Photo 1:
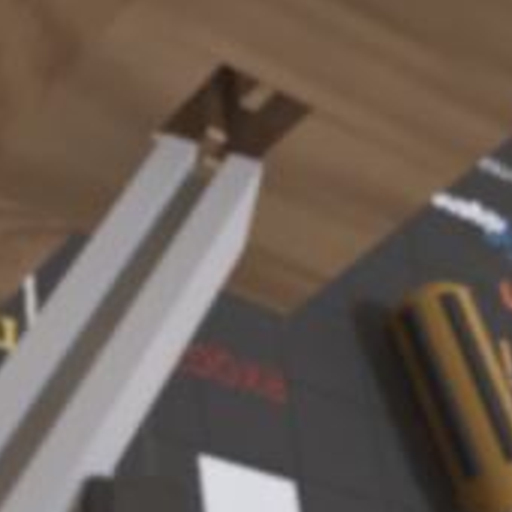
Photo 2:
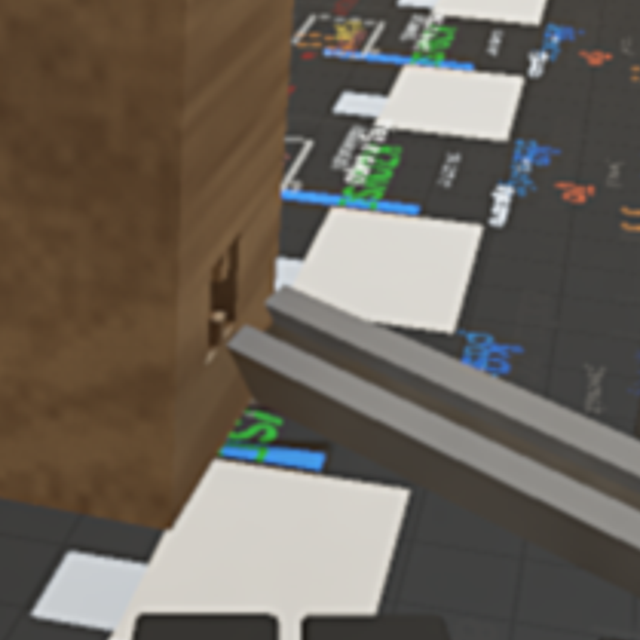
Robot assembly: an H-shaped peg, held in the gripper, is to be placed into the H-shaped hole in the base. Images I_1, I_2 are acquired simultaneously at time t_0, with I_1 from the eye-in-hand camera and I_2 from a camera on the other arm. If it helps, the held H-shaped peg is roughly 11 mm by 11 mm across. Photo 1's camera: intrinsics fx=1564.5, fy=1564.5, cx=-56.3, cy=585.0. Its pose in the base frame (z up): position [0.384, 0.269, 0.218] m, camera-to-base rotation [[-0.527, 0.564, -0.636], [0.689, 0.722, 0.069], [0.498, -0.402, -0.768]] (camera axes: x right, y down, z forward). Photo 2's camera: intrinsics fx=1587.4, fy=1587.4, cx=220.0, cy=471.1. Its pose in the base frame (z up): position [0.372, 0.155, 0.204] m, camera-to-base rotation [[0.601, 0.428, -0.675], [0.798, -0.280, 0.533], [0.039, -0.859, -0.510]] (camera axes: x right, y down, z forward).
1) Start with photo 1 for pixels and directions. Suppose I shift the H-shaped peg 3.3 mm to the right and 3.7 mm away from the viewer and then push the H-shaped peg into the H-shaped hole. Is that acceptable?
Not yet. That move goes the wrong way. Swing the H-shaped peg's rear end 21° to the right and 20° away from the viewer, pivoting on its tip. Twist it 30° clockwise, as seen from its rear end. Move the H-shaped peg 3.3 mm to the right and 3.7 mm toward the viewer. Then slide it straight in.
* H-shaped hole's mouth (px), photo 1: [231, 122]
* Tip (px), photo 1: [206, 189]
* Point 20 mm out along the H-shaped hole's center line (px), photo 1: [245, 267]
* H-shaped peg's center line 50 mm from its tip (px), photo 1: [24, 471]
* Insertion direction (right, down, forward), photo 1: [0.01, -0.88, 0.47]
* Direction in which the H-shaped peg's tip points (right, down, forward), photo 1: [0.43, -0.66, 0.61]
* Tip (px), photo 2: [265, 341]
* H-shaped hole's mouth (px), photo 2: [223, 297]
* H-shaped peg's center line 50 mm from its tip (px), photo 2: [606, 504]
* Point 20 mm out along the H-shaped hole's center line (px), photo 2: [382, 323]
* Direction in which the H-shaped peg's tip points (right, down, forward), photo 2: [-0.71, -0.39, 0.59]
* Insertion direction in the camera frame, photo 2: [-0.96, -0.18, 0.23]
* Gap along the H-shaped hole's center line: 5.6 mm
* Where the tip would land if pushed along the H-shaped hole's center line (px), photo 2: [222, 334]
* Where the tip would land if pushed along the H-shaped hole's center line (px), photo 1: [203, 151]
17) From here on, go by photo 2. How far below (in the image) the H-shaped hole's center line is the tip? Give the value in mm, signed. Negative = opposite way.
4.5
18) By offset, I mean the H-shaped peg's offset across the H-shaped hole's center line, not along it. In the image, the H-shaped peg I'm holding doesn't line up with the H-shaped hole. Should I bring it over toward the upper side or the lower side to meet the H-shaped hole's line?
upper
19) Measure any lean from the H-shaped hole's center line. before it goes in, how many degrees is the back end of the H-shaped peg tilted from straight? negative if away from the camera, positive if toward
+26°
